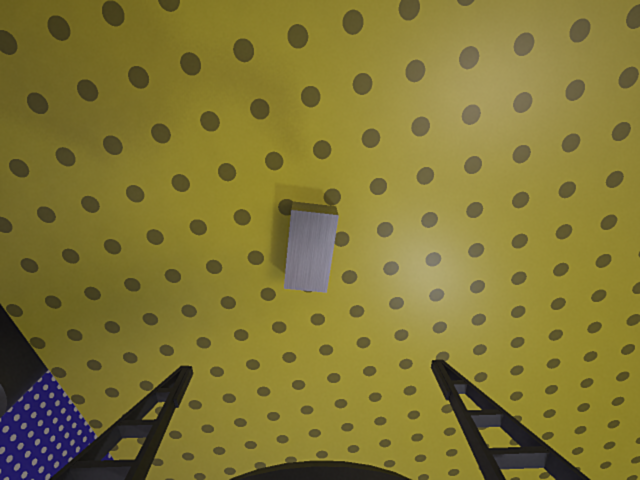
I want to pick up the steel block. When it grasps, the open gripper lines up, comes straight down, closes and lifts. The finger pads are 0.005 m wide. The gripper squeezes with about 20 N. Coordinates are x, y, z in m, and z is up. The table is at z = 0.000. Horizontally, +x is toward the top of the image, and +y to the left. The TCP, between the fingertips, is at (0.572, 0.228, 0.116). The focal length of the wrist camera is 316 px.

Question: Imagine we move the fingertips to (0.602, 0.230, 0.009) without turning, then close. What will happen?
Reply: It's held firmly, and lifts cleanly.

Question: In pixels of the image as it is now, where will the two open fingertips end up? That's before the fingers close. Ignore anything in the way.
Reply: (236, 222) and (381, 220)

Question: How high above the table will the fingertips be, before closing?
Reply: 0.009 m

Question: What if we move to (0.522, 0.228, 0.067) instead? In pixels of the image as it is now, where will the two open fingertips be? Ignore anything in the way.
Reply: (231, 371) and (393, 367)

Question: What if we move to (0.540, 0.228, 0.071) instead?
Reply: (226, 352) and (398, 348)

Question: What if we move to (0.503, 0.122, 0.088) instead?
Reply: (403, 417) and (571, 412)

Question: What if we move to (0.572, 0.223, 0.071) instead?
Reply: (229, 308) and (412, 305)
